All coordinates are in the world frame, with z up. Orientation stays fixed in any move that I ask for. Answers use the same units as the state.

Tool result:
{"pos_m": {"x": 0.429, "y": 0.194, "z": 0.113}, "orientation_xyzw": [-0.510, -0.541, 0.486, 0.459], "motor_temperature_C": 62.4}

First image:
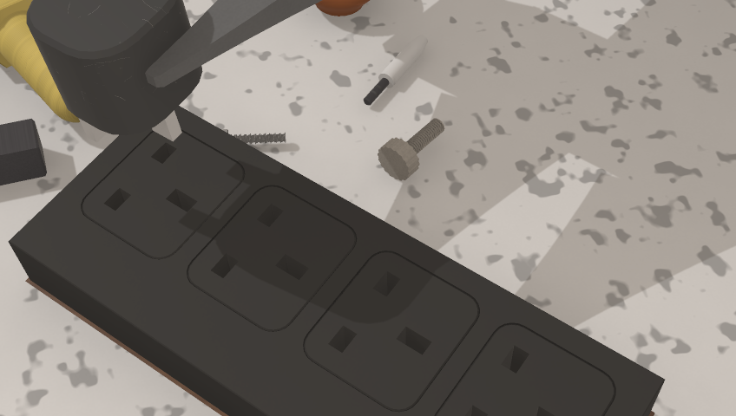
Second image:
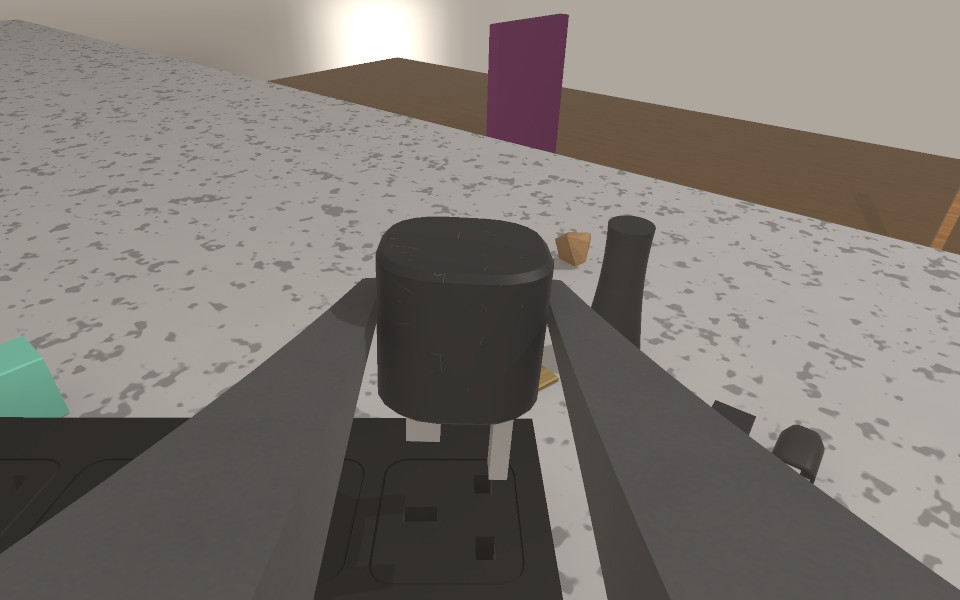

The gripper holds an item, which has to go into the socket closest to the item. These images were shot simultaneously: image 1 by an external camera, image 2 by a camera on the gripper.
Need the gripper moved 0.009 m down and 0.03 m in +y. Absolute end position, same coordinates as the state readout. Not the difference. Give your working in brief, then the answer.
Now at {"x": 0.429, "y": 0.194, "z": 0.113}
Move by {"x": 0.000, "y": 0.030, "z": -0.009}
x: 0.429 + 0.000 = 0.429
y: 0.194 + 0.030 = 0.224
z: 0.113 - 0.009 = 0.104
So: {"x": 0.429, "y": 0.224, "z": 0.104}
